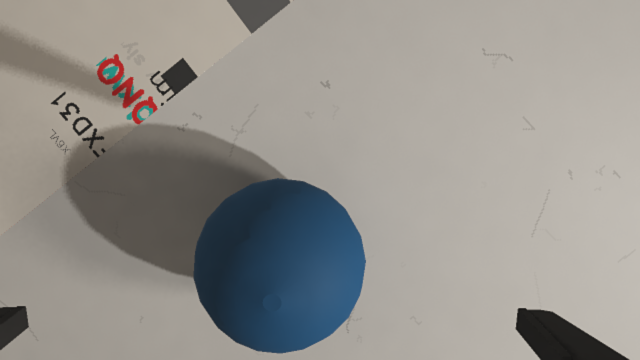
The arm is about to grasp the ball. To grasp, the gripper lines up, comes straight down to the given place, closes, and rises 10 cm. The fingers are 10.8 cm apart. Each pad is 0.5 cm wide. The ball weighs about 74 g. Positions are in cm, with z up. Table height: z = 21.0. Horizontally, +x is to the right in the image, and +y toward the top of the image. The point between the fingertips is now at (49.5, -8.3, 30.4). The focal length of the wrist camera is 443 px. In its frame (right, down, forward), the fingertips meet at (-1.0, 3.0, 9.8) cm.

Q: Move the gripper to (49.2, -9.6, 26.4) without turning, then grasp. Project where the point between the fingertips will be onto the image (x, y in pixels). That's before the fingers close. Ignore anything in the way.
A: (277, 289)

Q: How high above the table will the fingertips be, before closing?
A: 5.4 cm

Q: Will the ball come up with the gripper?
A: No

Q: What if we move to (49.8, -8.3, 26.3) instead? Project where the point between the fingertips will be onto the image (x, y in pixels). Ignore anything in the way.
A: (296, 250)

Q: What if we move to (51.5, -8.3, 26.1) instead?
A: (351, 247)

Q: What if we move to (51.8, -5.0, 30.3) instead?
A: (377, 169)

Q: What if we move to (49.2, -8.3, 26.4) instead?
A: (275, 251)

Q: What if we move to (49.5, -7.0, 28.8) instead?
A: (277, 237)

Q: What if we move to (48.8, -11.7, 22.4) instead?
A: (277, 293)
